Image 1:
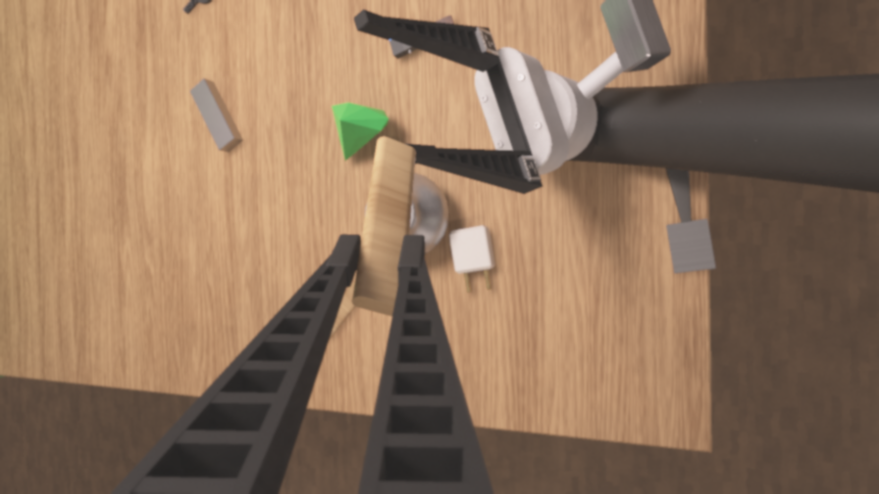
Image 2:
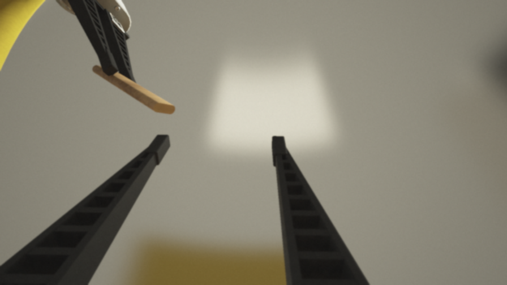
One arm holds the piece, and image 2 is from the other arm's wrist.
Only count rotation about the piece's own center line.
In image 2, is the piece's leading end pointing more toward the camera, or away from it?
Toward
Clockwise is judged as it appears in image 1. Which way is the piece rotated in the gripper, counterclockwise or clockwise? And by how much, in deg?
26° clockwise
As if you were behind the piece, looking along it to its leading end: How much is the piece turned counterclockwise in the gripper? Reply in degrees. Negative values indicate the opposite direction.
-26
